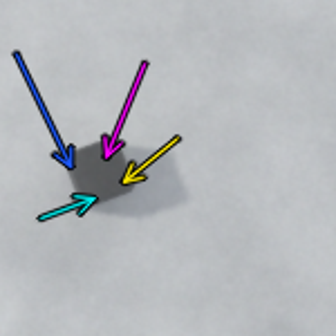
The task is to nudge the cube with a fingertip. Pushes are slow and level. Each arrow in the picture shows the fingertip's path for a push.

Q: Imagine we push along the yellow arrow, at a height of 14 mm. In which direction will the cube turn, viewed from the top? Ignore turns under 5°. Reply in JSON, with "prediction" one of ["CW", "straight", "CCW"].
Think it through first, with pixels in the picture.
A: The push goes from [177, 138] to [124, 181].
In the picture, it goes mostly left.
The center of mass is at [98, 173].
The push's line passes below the center of mass.
Pushing left, below the center of mass, turns it clockwise.
Answer: {"prediction": "CW"}
